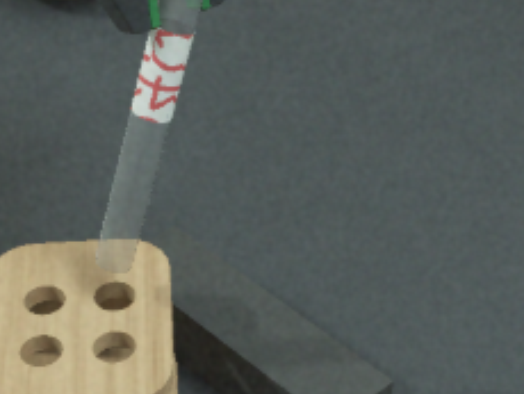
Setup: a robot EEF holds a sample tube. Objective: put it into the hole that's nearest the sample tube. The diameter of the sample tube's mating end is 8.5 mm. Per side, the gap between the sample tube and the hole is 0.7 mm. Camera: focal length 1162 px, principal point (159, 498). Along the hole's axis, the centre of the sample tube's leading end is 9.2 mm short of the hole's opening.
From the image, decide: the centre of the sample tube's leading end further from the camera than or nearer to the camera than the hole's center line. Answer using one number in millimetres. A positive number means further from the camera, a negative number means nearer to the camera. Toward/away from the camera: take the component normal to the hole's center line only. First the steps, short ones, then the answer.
Lower end at (113, 264), hole at (114, 296)
Gap along the axis ≈ 9.2 mm
Pushed straight in, it lands at (116, 294)
Its miss has a component of 1.3 px further from the camera
Scale that way ≈ 2.96 px/mm
Offset = 1.3 / 2.96 = 0.4 mm
Answer: 0.4
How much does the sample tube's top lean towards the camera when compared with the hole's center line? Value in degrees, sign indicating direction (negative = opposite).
-12
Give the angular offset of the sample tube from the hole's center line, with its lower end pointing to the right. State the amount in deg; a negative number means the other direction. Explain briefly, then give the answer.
Lower end at (113, 264)
50 mm back along its center line: (168, 46)
If it were straight, that would be at (89, 66)
The difference has a component of 82.2 px to the right
At about 5.11 px/mm, that's 82.2 / 5.11 = 16.1 mm
Its top leans asin(16.1 / 50) = 19° that way, so its lower end points to the left
Answer: -19
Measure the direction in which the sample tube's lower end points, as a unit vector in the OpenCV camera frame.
[-0.25, 0.75, 0.62]
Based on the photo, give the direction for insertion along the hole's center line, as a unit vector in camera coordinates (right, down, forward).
[0.06, 0.60, 0.80]
